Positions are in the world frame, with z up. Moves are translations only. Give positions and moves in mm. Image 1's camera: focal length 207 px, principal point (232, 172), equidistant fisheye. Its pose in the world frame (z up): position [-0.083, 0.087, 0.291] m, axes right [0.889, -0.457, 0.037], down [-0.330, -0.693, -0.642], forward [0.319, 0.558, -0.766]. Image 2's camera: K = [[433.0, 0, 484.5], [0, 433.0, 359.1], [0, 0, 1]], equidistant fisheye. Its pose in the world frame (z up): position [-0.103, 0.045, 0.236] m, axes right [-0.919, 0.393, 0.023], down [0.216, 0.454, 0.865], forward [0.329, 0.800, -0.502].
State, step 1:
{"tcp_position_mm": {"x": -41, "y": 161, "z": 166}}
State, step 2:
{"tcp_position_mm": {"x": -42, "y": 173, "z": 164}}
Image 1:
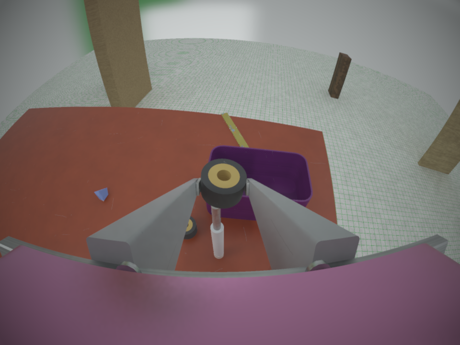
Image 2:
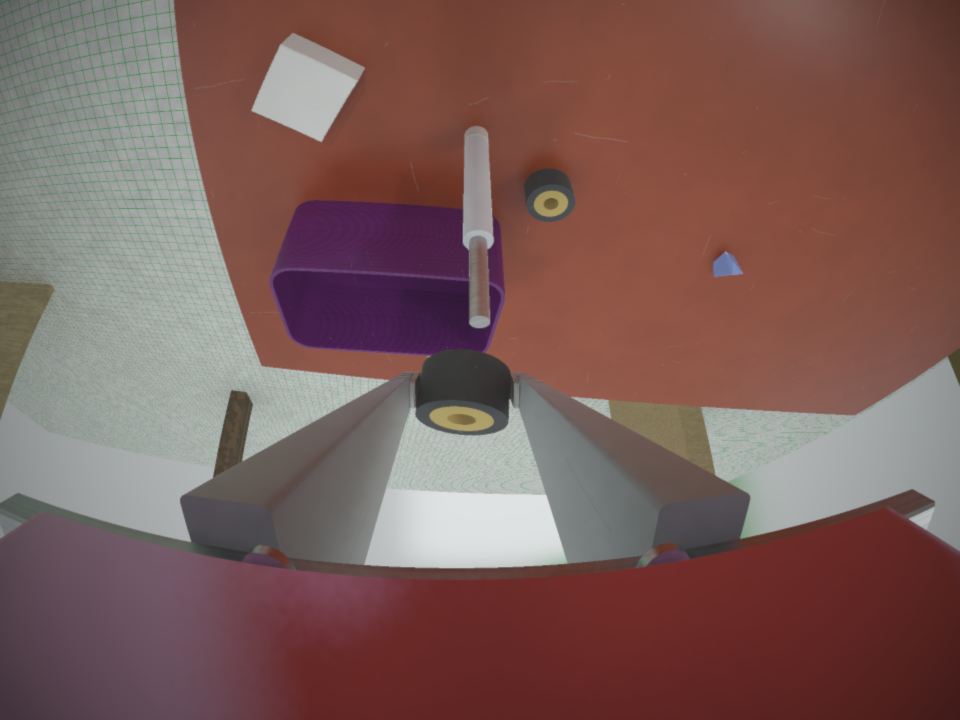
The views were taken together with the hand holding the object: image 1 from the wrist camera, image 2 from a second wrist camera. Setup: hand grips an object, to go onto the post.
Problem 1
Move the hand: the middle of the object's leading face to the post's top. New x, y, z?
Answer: {"x": -46, "y": 176, "z": 142}
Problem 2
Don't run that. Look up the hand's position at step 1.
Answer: {"x": -41, "y": 161, "z": 166}
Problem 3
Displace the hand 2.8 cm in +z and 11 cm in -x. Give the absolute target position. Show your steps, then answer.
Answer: Now at {"x": -42, "y": 173, "z": 164}
Move by {"x": -110, "y": 0, "z": 28}
x: -42 - 110 = -152
y: 173 + 0 = 173
z: 164 + 28 = 192
Answer: {"x": -152, "y": 173, "z": 192}
